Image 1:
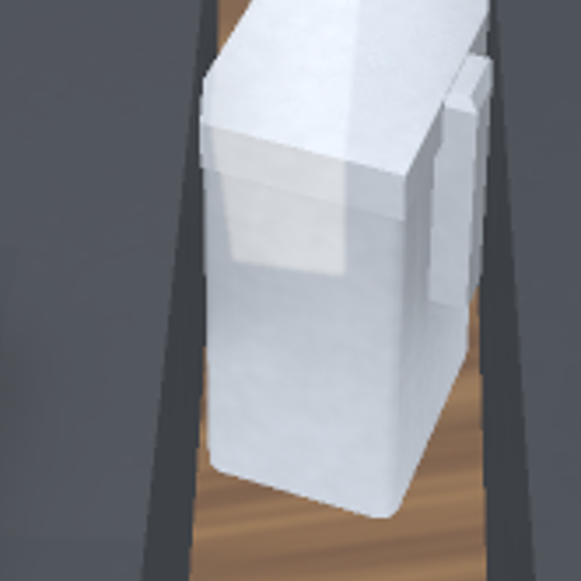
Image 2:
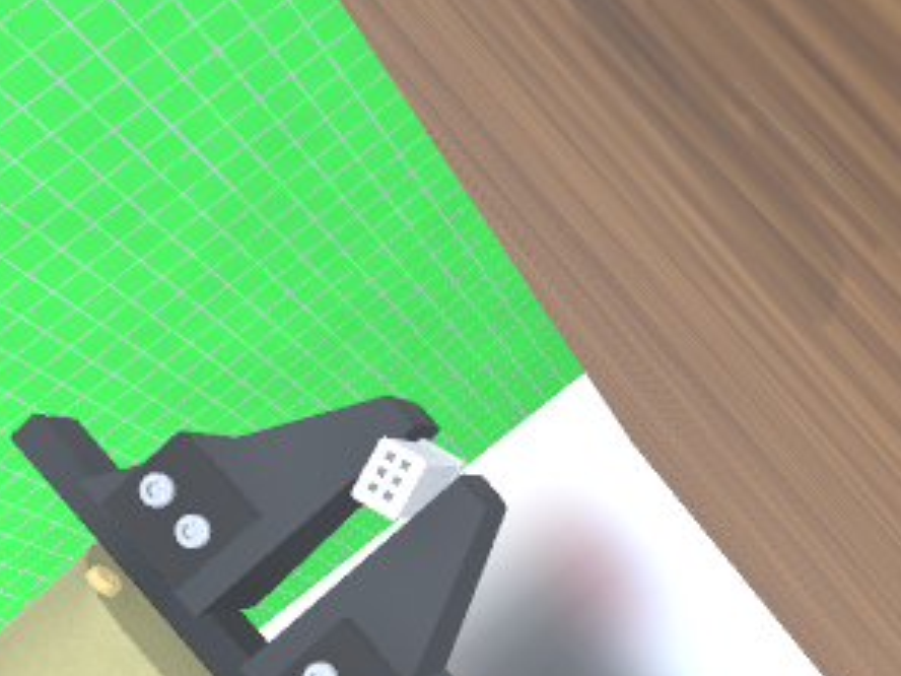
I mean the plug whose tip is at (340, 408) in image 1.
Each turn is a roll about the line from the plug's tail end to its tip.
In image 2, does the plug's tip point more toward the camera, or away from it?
toward

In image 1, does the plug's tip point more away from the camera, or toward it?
away

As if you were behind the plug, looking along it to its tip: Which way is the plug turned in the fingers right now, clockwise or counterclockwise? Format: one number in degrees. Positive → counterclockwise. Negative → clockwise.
-19

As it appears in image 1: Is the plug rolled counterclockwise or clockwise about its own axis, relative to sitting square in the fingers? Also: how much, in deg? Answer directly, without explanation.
19 degrees clockwise
